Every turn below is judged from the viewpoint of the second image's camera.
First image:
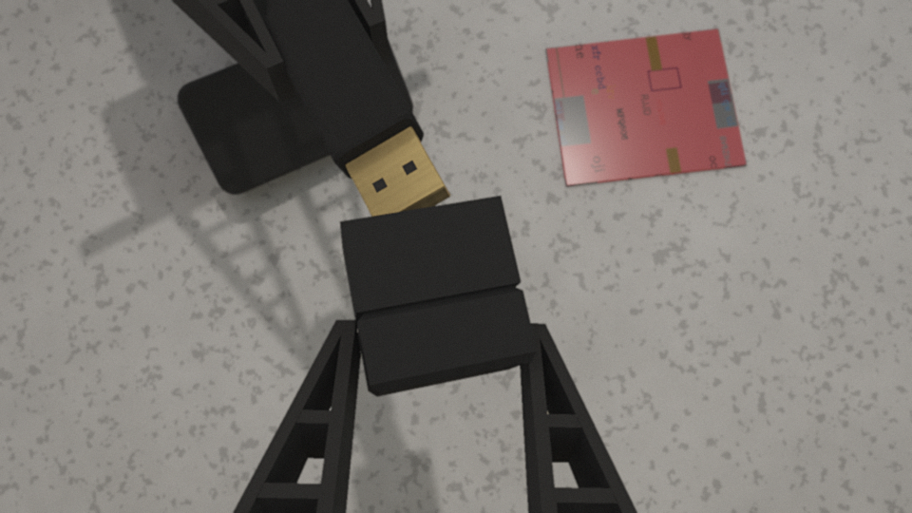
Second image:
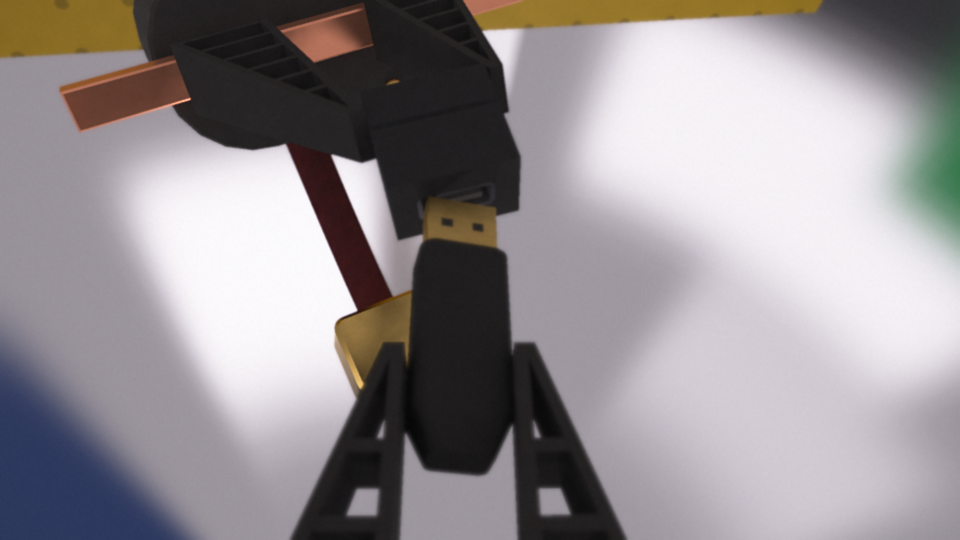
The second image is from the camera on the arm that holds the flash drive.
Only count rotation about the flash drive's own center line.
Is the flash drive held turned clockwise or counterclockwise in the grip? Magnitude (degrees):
13° clockwise

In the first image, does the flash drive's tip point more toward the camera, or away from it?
toward

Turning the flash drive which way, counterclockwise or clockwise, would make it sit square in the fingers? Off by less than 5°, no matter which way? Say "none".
counterclockwise
